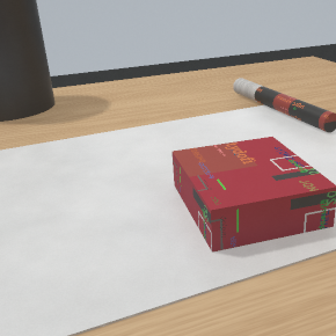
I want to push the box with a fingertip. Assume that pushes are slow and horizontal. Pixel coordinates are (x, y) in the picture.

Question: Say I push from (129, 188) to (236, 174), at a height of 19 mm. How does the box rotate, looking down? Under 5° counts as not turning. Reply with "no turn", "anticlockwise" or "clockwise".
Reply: no turn
